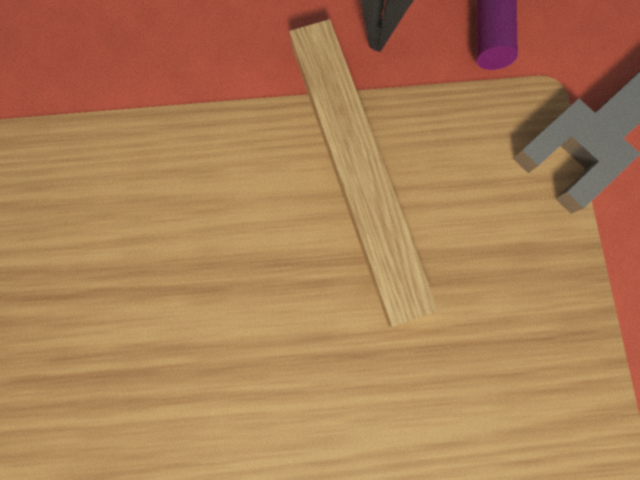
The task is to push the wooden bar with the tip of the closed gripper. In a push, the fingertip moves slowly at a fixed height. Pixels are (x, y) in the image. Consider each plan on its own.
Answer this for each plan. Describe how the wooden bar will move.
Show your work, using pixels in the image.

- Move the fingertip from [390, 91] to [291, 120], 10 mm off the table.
Center of mass: [357, 165]
Looking along the push, its line passes 42 mm right of the center of mass.
Pushing on the right turns it counterclockwise.
Answer: It slides, and turns counterclockwise by about 25° (seen from above).

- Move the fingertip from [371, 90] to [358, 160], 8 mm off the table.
Center of mass: [357, 165]
The line of the push goes through the center of mass.
The fingertip meets that side 61° from head-on, so it slides along it, and the force ends up right of the center of mass.
That turns it counterclockwise.
Answer: It slides, and turns counterclockwise by about 10° (seen from above).

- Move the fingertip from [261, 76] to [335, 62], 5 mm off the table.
Center of mass: [357, 165]
Looking along the push, its line passes 77 mm left of the center of mass.
Pushing on the left turns it clockwise.
Answer: It slides, and turns clockwise by about 15° (seen from above).

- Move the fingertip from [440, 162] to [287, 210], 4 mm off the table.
Center of mass: [357, 165]
Looking along the push, its line passes 13 mm left of the center of mass.
Pushing on the left turns it clockwise.
Answer: It slides, and turns clockwise by about 40° (seen from above).

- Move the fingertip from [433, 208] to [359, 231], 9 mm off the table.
Center of mass: [357, 165]
Looking along the push, its line passes 41 mm left of the center of mass.
Pushing on the left turns it clockwise.
Answer: It slides, and turns clockwise by about 20° (seen from above).
